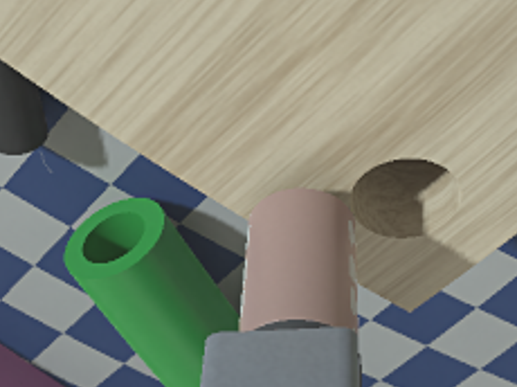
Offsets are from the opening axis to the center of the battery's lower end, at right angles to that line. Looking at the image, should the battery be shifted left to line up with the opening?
No
